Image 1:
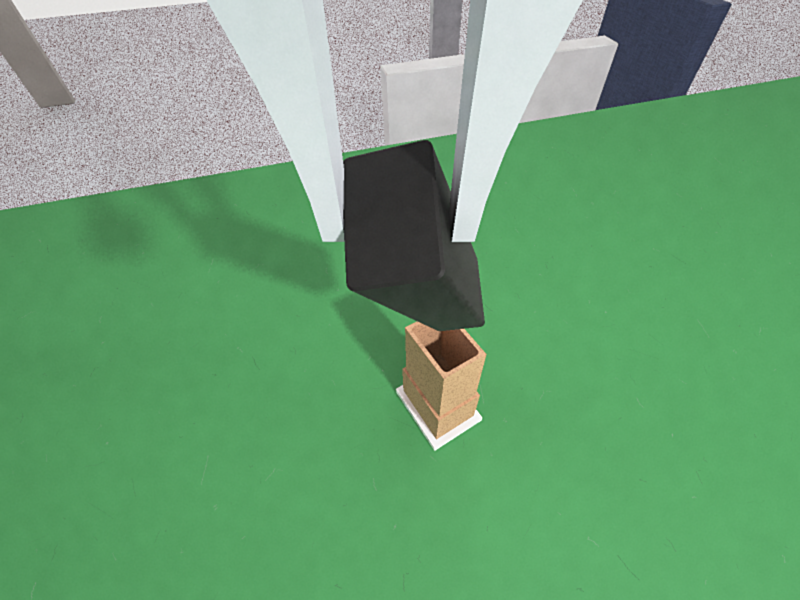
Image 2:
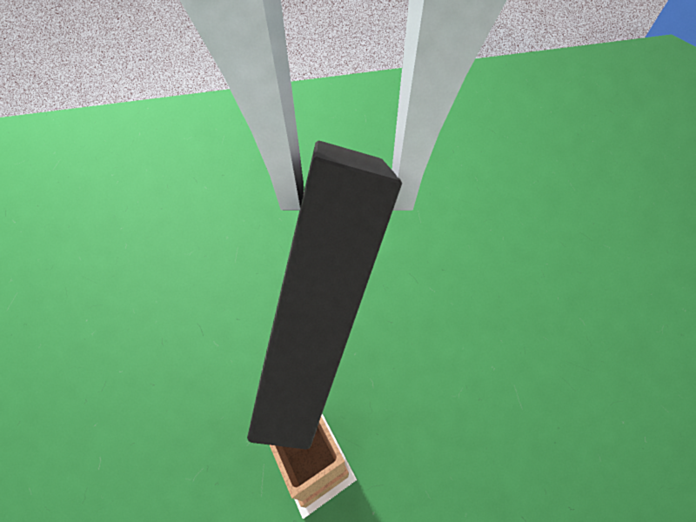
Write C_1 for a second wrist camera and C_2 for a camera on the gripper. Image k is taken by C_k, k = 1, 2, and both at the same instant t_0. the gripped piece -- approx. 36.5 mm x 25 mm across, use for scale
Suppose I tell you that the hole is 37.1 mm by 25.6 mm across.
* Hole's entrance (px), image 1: [444, 340]
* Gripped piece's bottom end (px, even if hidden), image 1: [456, 293]
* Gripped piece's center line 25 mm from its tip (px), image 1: [447, 283]
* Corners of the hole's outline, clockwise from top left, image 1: [410, 328], [444, 311], [480, 353], [445, 373]
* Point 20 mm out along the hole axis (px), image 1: [446, 321]
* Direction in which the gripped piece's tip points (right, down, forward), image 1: [0.28, 0.18, 0.94]
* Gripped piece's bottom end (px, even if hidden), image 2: [283, 408]
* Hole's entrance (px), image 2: [300, 439]
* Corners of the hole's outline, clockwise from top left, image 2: [264, 420], [306, 395], [338, 459], [294, 489]
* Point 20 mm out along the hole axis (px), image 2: [296, 432]
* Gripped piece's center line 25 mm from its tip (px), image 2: [295, 364]
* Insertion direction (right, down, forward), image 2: [-0.02, 0.60, 0.80]
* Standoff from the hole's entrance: 49 mm
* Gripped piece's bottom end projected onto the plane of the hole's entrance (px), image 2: [296, 430]
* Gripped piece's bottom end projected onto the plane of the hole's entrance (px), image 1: [449, 346]
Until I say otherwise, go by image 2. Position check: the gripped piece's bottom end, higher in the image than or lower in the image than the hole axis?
Higher
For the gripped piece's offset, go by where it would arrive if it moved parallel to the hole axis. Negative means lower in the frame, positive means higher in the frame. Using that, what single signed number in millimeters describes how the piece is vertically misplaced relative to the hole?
+4 mm
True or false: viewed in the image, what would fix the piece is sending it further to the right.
True
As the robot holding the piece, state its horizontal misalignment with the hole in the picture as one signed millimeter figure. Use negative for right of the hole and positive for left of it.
+3 mm
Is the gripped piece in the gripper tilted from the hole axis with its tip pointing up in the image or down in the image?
Down
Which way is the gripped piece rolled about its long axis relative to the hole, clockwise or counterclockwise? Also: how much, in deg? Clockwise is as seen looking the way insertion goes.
31.5° clockwise
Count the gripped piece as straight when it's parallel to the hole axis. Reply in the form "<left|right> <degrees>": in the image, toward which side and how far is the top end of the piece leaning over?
right 15.2
